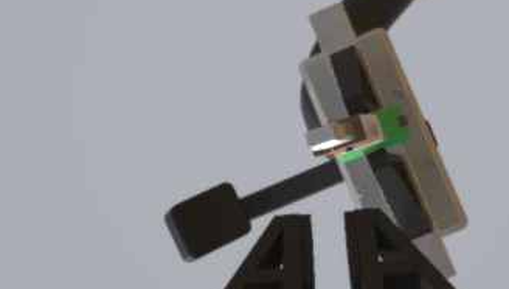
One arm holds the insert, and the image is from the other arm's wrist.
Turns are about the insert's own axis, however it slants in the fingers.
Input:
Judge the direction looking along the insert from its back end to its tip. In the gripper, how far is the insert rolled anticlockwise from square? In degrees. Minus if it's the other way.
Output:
4
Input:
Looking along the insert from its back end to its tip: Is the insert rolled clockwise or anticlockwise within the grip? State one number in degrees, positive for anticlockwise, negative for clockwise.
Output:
4
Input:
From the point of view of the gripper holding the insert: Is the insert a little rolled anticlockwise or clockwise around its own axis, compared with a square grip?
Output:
Anticlockwise
